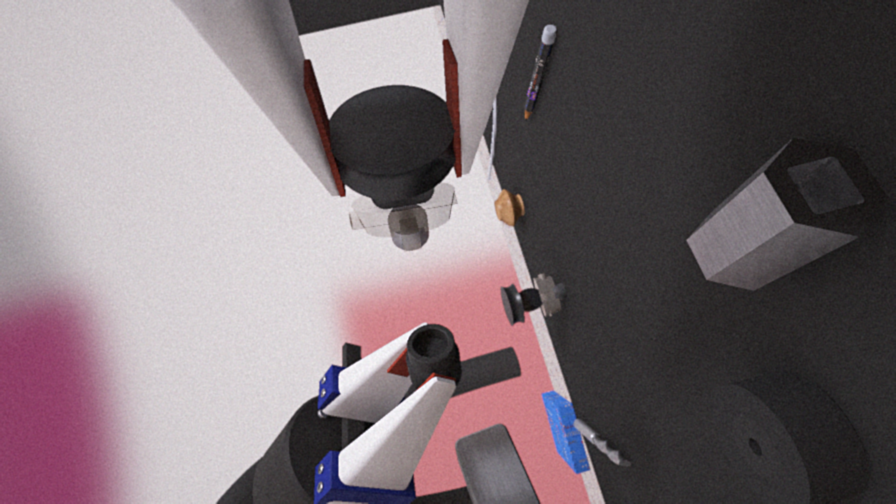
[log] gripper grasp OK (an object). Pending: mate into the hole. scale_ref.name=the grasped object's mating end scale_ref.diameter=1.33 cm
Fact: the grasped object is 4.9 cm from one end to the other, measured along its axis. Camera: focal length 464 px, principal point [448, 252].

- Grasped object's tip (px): [410, 235]
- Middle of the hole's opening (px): [430, 342]
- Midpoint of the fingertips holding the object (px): [399, 174]
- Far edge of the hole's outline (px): [428, 328]
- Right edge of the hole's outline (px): [447, 338]
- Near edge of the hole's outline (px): [433, 356]
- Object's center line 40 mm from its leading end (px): [395, 151]
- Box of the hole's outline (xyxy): [413, 328, 448, 356]
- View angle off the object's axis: 36.0°
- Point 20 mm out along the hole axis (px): [425, 310]
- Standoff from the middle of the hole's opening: 0.0537 m
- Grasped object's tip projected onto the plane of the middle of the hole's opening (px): [427, 333]
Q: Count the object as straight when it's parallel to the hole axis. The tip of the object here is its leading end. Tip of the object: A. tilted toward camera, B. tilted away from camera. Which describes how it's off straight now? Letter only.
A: B
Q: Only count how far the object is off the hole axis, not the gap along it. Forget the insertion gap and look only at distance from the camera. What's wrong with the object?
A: Too far from the camera.
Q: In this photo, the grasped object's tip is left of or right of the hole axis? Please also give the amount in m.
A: Left, 0.0005 m
